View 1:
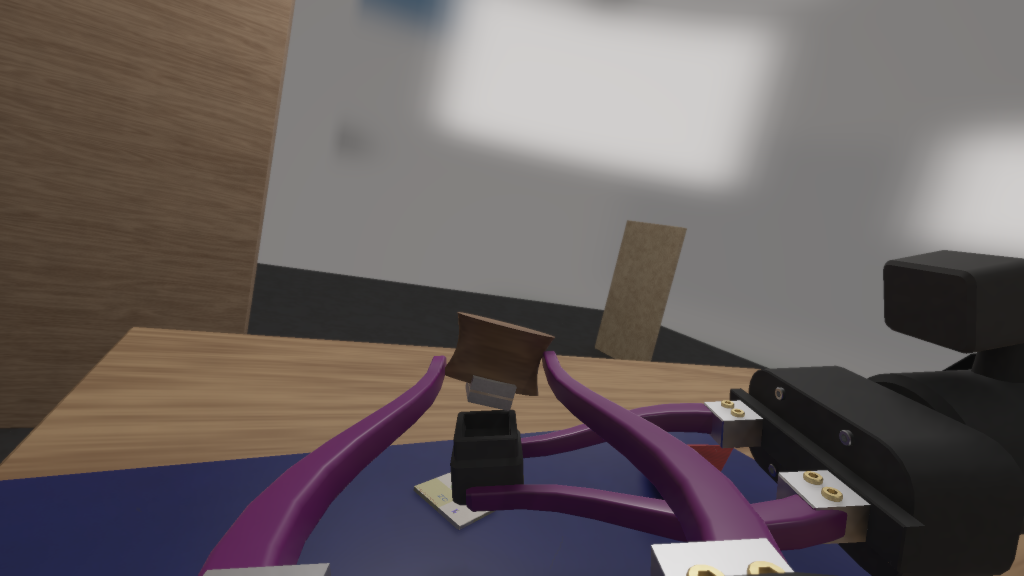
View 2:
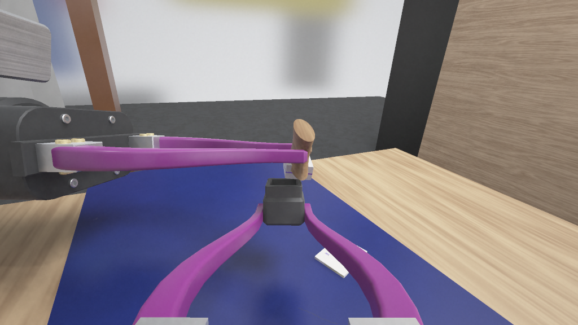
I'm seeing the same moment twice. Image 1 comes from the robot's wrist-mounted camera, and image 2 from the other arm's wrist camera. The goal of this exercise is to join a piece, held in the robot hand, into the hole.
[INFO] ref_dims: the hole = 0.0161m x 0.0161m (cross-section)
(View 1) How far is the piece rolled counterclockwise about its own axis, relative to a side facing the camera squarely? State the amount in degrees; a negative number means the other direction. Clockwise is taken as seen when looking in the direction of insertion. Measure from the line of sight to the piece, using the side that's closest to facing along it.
10
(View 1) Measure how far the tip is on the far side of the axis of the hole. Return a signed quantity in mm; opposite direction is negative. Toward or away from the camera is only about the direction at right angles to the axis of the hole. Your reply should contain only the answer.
8
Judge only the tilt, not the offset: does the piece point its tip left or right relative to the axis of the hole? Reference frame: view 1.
left
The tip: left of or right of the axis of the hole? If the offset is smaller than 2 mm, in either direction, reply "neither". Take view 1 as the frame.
neither
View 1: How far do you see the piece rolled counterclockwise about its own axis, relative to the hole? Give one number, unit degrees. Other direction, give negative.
6
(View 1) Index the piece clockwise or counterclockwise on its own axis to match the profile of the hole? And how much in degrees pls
clockwise, 6 degrees
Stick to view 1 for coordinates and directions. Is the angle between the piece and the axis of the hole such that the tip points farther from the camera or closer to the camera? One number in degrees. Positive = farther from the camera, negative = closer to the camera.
-7
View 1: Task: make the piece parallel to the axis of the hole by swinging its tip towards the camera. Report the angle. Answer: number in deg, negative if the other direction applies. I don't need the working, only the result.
-7
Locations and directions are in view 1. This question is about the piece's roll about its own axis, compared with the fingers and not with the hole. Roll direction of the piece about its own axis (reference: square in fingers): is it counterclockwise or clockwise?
counterclockwise
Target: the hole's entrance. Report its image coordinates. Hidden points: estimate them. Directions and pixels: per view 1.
(486, 423)
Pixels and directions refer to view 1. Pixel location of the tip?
(486, 399)
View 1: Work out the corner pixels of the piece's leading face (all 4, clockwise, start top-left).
(465, 388), (503, 397), (508, 411), (467, 402)
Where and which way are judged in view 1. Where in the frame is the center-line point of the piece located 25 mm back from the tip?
(504, 333)
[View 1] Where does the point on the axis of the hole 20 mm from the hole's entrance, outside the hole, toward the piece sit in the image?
(483, 369)
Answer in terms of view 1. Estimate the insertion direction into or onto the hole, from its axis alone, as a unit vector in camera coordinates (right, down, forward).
[0.03, 0.98, 0.19]
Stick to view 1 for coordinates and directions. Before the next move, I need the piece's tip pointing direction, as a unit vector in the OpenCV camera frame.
[-0.27, 0.96, 0.04]
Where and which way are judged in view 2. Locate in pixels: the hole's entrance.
(284, 181)
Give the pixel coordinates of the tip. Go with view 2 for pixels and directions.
(296, 173)
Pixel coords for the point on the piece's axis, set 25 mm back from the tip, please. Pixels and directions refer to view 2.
(302, 134)
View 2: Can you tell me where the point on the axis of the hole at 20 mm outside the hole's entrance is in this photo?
(284, 149)
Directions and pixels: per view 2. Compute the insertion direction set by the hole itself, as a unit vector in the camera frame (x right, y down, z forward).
[0.00, 0.99, 0.15]
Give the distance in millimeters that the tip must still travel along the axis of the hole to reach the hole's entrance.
6 mm
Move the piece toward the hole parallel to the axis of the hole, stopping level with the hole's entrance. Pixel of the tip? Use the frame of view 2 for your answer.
(296, 181)
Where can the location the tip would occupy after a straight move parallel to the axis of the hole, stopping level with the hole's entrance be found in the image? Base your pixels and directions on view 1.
(487, 413)
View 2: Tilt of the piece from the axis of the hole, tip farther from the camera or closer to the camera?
farther
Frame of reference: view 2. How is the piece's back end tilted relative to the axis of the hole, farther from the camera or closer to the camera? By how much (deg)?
closer, 18 degrees
